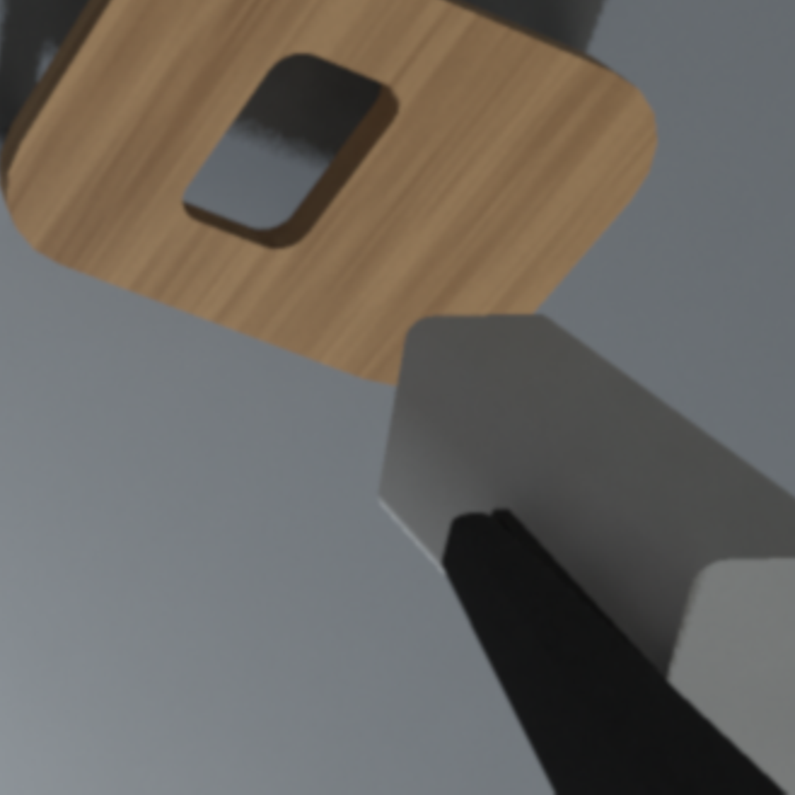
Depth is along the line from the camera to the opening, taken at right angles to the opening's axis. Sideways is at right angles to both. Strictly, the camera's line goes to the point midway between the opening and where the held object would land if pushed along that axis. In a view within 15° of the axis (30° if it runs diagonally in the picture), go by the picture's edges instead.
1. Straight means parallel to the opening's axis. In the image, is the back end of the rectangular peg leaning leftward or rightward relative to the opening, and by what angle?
Rightward, 7°
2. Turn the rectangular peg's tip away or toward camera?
toward
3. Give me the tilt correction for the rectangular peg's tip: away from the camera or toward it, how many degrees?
Toward the camera, 5°
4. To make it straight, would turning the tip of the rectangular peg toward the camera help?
Yes
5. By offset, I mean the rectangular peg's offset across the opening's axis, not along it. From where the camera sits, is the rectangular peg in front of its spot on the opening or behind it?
behind
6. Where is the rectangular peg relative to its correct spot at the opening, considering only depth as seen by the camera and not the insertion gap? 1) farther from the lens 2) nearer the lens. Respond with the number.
1
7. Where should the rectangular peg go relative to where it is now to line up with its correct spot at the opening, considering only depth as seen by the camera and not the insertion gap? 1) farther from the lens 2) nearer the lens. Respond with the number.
2
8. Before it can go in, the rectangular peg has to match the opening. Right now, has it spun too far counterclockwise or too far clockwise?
counterclockwise
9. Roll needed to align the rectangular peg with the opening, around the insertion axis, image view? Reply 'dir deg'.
cw 23
